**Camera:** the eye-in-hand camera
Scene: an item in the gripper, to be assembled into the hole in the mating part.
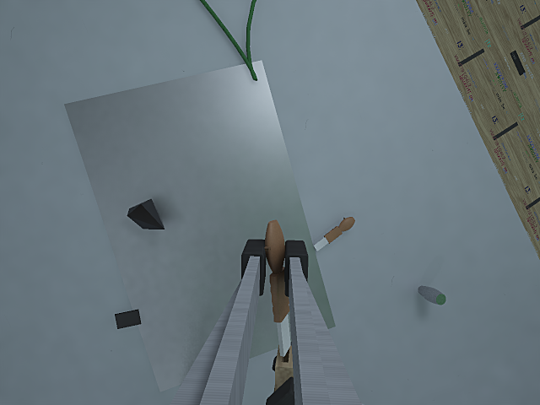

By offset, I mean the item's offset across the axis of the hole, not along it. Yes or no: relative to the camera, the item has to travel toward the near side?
No
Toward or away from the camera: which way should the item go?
Away from the camera
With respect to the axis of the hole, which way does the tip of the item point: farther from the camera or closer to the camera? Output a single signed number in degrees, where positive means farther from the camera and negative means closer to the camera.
-1
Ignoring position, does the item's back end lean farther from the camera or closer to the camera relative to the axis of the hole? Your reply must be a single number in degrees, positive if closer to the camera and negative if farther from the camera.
-1
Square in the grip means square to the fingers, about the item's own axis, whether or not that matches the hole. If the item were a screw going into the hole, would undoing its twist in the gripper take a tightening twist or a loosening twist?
It would take a loosening twist of 23 degrees.
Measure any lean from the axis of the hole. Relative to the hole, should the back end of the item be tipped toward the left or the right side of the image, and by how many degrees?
Toward the right side, 6 degrees
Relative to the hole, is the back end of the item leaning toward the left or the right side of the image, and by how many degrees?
Toward the left side, 6 degrees
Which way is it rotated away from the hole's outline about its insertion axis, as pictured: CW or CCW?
CW
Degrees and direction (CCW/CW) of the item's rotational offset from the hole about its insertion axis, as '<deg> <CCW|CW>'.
17 CW
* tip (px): (285, 350)
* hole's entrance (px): (285, 355)
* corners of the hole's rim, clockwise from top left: (283, 347), (289, 348), (288, 362), (281, 362)
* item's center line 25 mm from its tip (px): (281, 304)
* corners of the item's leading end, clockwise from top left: (287, 344), (290, 345), (284, 356), (280, 355)
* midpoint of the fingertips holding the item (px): (275, 258)
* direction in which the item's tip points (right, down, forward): [0.10, 0.99, 0.14]
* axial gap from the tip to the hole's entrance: 4.3 mm
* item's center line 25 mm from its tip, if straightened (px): (285, 305)
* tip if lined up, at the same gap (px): (285, 347)
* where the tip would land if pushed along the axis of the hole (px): (285, 358)
